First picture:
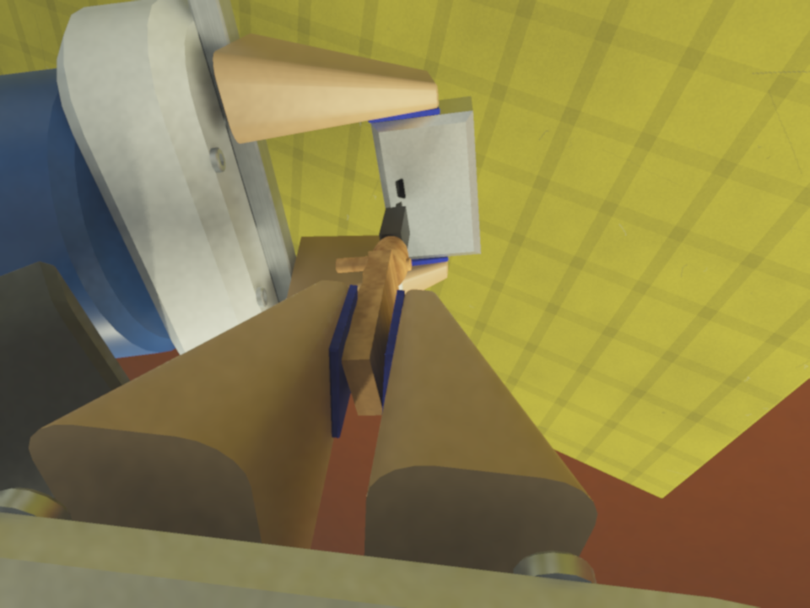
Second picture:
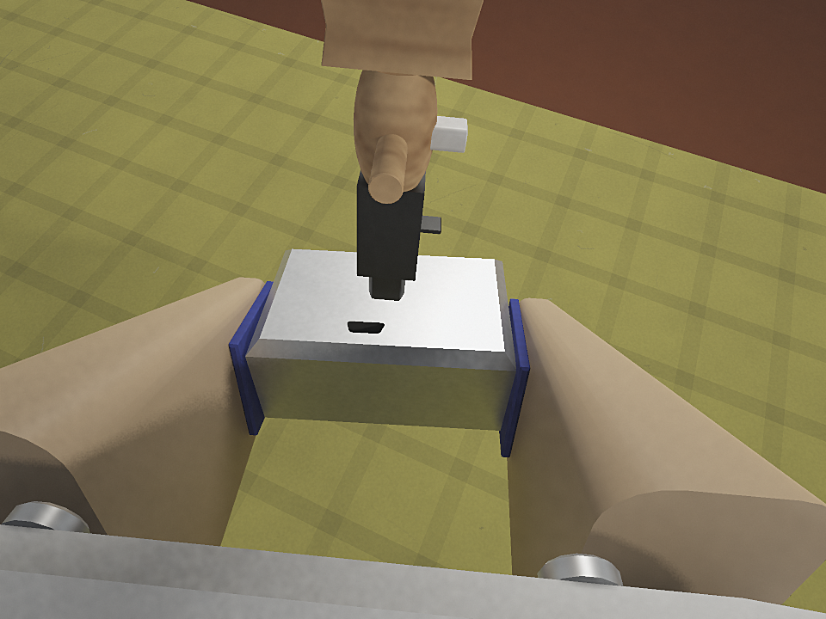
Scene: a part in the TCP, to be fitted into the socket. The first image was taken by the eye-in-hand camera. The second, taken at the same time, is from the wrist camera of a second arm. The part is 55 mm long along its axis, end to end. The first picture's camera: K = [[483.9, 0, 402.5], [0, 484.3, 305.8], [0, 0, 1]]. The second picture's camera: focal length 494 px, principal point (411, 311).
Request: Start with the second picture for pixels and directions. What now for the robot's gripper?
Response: Tilt the part's tail end 2.7° to the left, pivoting on its tip. Shift the part 2.9 mm to the left. Then push it straight in.
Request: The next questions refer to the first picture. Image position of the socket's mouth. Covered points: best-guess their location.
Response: (400, 188)
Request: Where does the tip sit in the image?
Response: (400, 210)
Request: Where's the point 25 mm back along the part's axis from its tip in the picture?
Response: (387, 270)
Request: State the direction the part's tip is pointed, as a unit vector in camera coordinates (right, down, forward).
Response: [0.09, -0.62, 0.78]
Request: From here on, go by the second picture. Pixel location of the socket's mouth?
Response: (365, 327)
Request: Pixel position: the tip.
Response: (386, 296)
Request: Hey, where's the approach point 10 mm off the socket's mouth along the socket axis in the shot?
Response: (362, 270)
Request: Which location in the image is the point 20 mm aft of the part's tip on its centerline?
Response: (393, 149)
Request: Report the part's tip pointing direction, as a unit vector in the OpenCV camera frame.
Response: [-0.07, 0.70, 0.71]
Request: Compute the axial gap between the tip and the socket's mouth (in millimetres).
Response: 5.9
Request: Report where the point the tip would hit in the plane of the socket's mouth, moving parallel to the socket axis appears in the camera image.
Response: (386, 328)
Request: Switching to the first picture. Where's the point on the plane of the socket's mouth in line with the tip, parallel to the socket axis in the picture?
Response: (402, 200)
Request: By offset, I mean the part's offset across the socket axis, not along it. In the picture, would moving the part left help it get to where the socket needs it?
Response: Yes
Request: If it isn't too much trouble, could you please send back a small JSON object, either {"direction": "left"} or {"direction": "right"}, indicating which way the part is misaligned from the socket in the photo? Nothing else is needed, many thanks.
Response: {"direction": "right"}
